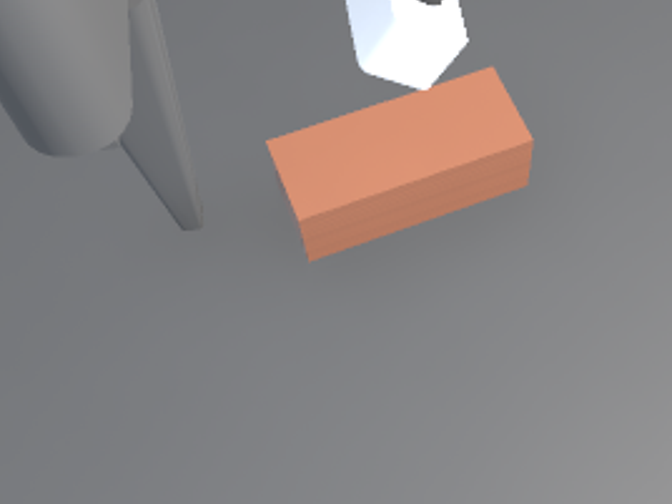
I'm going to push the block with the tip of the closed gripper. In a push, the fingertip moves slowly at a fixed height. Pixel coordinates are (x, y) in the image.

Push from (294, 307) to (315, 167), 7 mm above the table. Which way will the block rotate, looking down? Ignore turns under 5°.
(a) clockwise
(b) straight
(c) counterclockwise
a
